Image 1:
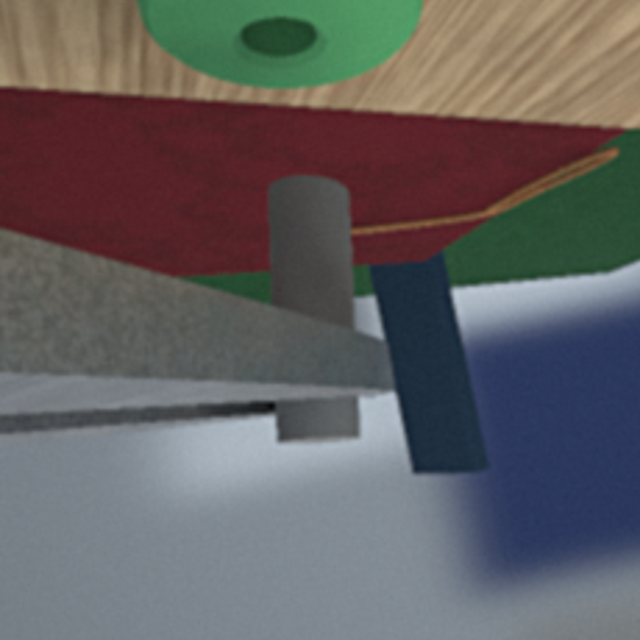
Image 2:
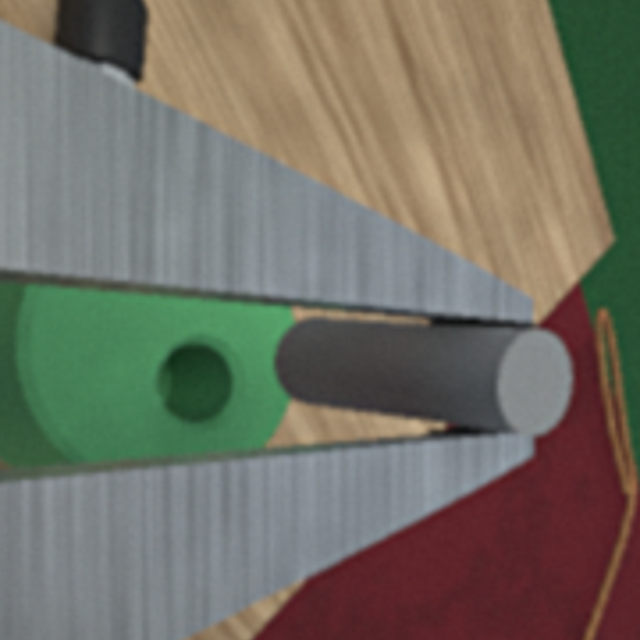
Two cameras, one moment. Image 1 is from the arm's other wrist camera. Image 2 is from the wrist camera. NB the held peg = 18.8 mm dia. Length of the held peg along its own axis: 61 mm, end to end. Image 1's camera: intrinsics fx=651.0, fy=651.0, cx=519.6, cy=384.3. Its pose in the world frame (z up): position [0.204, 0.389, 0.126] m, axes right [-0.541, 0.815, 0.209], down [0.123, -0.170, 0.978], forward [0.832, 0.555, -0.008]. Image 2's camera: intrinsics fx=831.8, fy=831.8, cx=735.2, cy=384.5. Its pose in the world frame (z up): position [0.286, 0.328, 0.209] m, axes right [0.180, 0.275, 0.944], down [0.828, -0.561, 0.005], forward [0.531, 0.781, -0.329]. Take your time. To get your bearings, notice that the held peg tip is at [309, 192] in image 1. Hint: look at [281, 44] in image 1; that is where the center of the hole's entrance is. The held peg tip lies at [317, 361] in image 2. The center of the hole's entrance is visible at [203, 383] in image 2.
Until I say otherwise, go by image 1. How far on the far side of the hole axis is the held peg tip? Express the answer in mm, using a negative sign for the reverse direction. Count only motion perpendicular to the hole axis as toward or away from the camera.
-9
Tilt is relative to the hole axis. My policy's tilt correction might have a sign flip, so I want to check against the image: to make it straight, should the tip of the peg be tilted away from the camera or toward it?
The tip should be tilted toward the camera.
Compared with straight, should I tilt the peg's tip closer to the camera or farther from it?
Closer to the camera.
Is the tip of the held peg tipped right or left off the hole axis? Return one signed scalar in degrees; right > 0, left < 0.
9
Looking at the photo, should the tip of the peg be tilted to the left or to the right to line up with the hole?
To the left.
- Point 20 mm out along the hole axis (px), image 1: [297, 119]
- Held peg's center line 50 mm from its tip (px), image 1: [317, 394]
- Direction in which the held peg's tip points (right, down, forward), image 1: [-0.08, -0.99, 0.13]
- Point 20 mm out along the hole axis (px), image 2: [267, 383]
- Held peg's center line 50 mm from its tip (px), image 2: [491, 378]
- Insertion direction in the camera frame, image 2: [-0.94, 0.00, 0.33]
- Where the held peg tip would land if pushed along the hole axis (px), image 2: [170, 362]
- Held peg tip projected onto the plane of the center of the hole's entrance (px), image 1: [273, 23]
